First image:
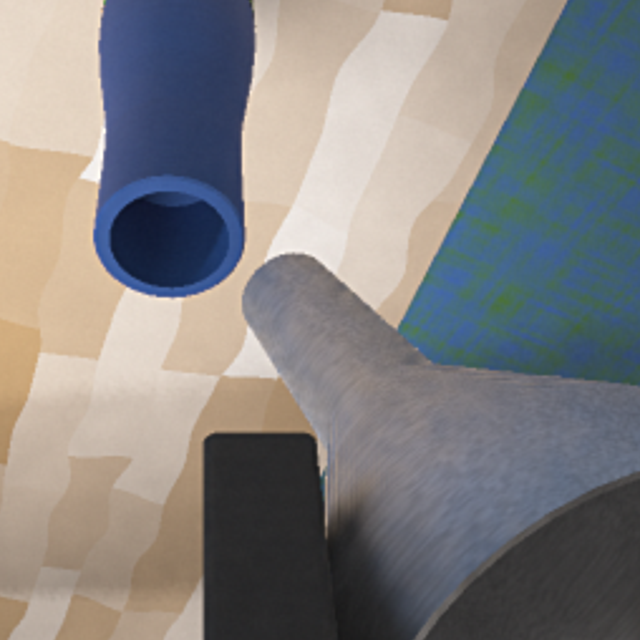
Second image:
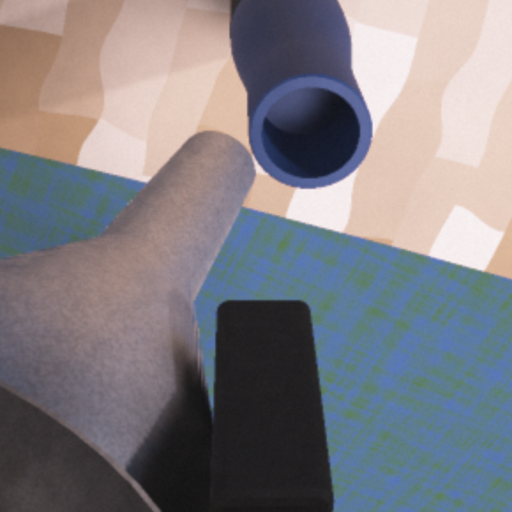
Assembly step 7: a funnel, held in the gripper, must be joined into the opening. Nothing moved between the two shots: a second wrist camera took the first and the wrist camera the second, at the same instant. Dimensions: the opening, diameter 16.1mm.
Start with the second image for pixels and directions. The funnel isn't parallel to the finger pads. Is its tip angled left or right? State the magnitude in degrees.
Right, 20°

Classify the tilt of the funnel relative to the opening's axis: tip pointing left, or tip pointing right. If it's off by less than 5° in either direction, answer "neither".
Right

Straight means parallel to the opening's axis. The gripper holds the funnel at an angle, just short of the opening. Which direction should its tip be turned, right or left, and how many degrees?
Left, 21 degrees

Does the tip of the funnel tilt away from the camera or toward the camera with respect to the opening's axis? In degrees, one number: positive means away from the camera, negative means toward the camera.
-7
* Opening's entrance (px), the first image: [169, 241]
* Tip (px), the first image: [285, 295]
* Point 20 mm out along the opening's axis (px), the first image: [165, 340]
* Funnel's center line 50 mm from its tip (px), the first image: [510, 563]
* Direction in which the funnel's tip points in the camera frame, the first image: [-0.34, -0.46, 0.82]
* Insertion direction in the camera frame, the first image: [0.00, -0.62, 0.79]
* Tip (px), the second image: [217, 165]
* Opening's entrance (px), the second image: [311, 133]
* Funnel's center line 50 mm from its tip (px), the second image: [53, 407]
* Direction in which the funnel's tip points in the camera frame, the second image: [0.34, -0.63, 0.70]
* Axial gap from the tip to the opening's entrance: 11.9 mm
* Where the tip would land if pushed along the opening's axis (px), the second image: [219, 135]
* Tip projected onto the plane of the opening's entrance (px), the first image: [280, 238]
